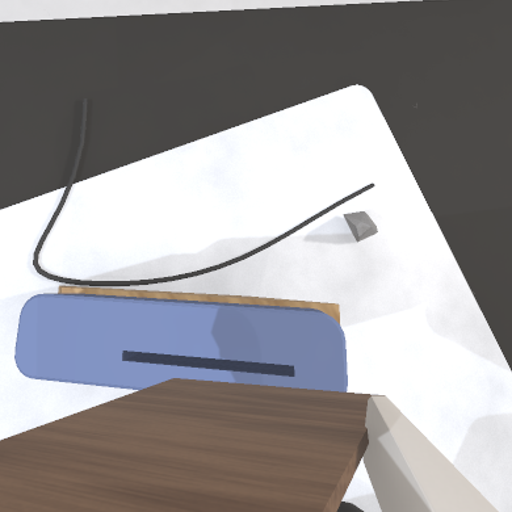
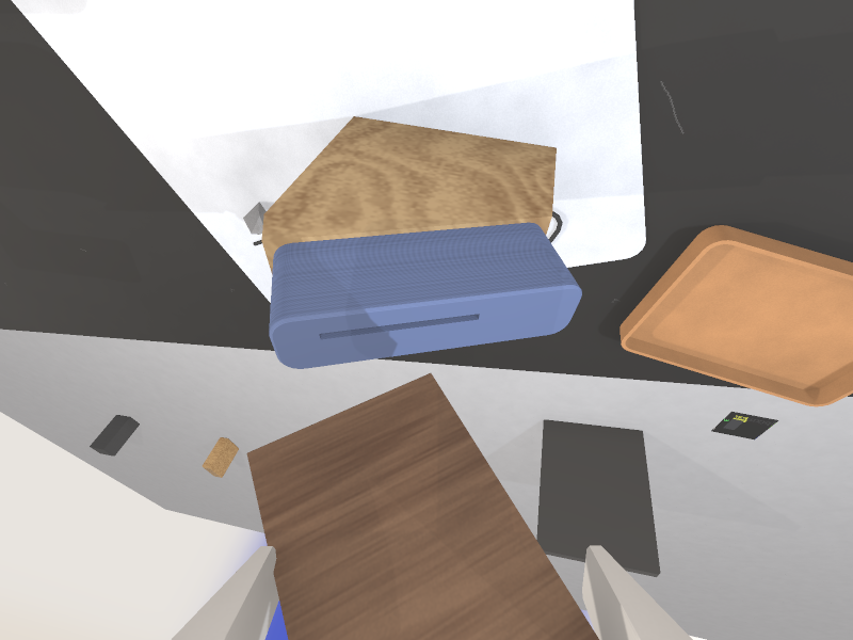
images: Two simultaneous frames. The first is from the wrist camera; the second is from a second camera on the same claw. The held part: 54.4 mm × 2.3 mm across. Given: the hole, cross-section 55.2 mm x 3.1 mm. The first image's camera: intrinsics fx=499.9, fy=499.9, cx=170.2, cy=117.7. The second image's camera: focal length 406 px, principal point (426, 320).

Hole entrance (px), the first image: (205, 363)
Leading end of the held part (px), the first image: (270, 390)
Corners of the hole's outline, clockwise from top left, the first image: (122, 350), (294, 365), (294, 376), (121, 360)
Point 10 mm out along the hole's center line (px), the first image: (199, 367)
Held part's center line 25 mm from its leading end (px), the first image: (234, 412)
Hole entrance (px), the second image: (402, 326)
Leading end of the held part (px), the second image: (345, 411)
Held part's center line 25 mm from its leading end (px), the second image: (379, 491)
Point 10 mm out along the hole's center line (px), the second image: (407, 349)
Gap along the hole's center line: 29.9 mm
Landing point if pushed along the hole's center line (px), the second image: (338, 332)
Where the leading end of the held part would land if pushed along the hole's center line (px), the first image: (273, 373)

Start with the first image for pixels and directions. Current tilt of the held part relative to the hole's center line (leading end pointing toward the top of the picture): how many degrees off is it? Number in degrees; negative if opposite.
1

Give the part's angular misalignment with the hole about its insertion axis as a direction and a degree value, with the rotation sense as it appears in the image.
anticlockwise 3 deg

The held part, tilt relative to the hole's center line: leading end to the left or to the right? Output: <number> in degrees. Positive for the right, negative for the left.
15

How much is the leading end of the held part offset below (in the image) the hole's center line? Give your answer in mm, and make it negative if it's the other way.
2.3

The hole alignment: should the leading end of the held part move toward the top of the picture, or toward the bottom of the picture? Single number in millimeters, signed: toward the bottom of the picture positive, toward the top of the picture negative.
-2.3

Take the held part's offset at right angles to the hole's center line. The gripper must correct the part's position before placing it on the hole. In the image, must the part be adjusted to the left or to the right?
To the left

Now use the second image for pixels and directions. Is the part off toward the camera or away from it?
toward

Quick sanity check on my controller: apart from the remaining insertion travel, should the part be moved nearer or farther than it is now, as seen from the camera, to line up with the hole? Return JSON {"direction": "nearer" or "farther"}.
{"direction": "farther"}

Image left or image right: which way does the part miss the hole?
Image left

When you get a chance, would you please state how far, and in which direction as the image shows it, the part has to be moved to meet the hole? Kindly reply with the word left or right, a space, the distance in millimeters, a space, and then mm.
right 21.2 mm
